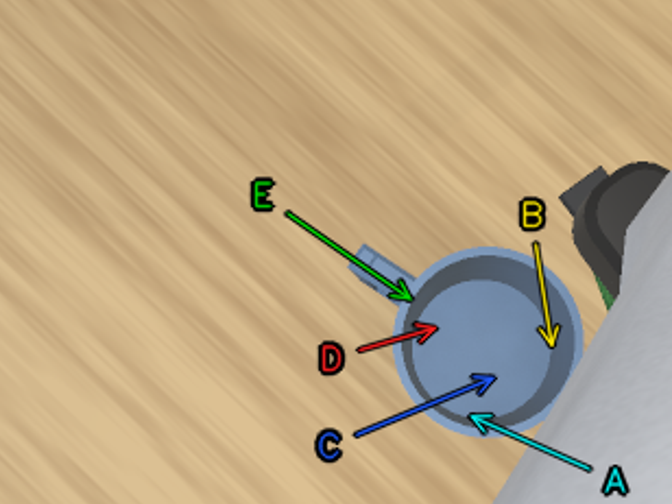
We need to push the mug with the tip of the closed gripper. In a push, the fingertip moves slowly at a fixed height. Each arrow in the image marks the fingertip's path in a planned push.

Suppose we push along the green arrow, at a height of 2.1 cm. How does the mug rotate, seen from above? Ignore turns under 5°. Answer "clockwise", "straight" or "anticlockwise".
straight
